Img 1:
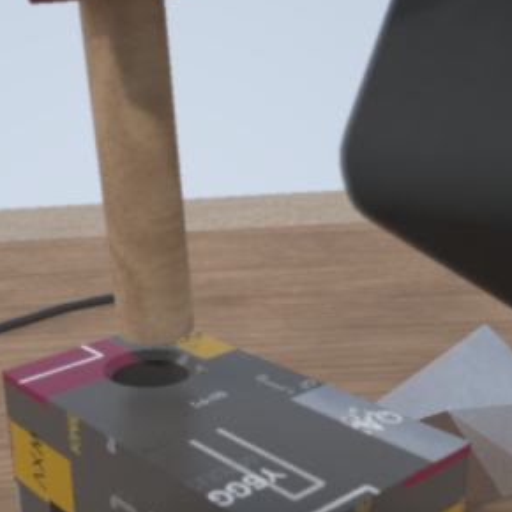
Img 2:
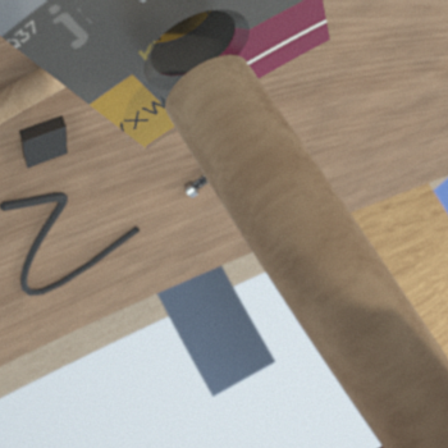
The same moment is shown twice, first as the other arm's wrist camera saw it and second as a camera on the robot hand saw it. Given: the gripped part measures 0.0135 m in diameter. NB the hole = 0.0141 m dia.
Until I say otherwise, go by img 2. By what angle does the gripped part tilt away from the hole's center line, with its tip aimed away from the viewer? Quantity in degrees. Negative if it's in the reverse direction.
-1
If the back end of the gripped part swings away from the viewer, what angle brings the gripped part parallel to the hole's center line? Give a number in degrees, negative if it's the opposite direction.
-1
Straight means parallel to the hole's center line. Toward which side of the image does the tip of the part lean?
Left
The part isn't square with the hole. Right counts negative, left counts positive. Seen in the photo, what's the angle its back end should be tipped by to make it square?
3°
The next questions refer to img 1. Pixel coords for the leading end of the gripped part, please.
(156, 329)
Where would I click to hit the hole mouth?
(150, 367)
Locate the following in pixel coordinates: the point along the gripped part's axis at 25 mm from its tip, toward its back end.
(141, 192)
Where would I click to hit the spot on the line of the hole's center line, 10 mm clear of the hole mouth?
(147, 315)
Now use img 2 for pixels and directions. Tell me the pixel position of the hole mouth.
(197, 51)
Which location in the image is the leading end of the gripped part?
(207, 88)
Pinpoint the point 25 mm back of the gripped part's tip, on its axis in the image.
(298, 228)
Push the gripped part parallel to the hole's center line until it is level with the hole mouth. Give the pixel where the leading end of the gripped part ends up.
(188, 54)
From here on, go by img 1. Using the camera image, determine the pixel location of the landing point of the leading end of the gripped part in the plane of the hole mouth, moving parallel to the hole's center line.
(158, 366)
